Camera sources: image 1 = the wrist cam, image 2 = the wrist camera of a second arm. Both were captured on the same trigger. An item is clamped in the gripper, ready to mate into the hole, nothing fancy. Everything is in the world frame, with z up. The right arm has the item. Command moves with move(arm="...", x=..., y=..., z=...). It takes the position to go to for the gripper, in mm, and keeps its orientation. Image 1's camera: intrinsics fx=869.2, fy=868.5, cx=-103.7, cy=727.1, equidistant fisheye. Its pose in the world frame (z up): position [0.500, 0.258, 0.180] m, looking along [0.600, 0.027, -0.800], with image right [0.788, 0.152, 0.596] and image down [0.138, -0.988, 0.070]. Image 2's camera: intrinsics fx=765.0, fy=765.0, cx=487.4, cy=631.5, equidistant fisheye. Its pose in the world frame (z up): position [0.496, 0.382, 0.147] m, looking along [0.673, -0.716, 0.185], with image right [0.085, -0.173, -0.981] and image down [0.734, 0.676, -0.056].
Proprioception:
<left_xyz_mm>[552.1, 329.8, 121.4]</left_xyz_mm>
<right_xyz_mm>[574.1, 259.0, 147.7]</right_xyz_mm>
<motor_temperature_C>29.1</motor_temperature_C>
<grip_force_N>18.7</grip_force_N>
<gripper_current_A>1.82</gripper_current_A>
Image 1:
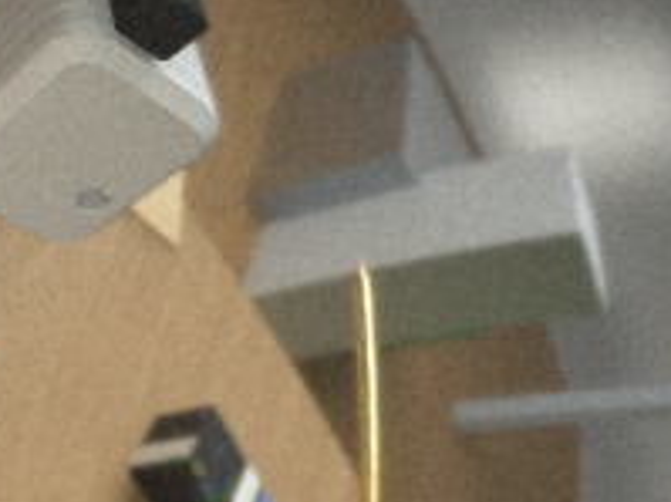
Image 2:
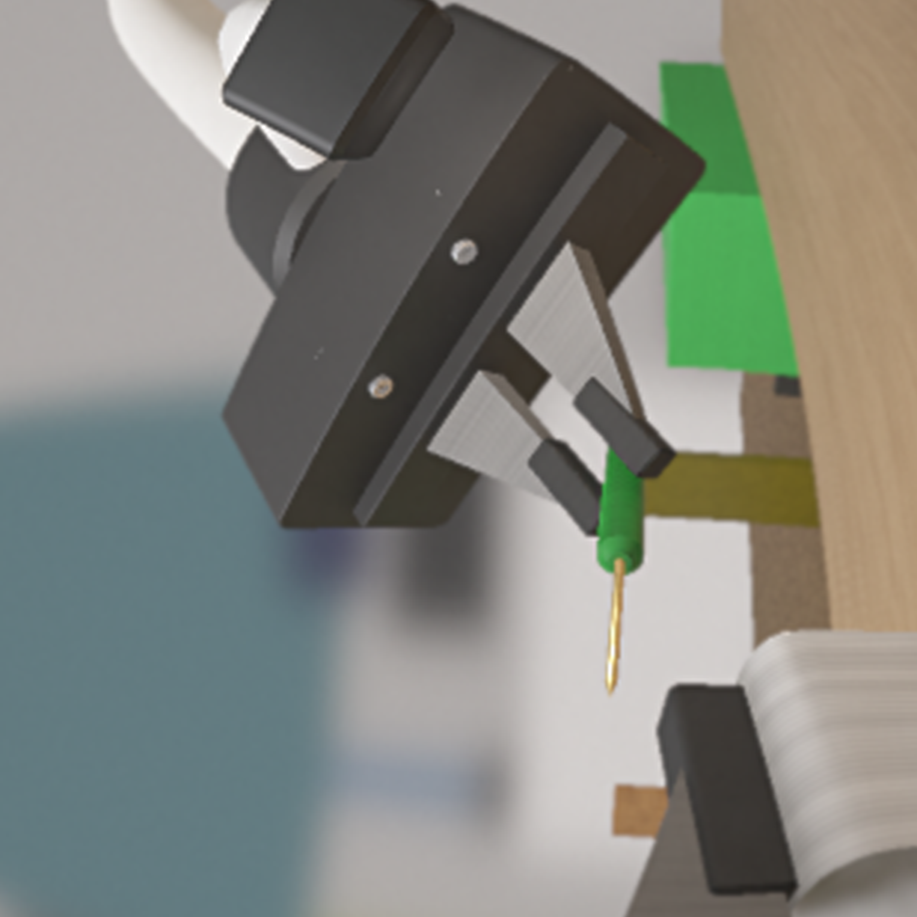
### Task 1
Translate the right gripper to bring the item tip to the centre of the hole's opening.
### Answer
move(arm="right", x=564.8, y=271.2, z=118.5)
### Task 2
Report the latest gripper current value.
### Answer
1.82 A
